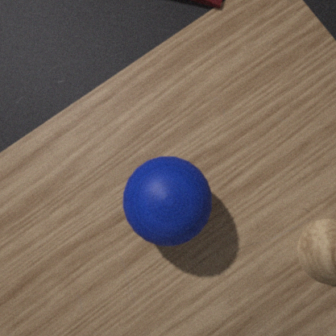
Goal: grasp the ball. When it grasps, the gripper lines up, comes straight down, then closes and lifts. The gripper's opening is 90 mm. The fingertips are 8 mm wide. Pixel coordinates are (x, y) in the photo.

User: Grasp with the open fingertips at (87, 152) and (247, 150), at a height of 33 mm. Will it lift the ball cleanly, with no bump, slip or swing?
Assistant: No.
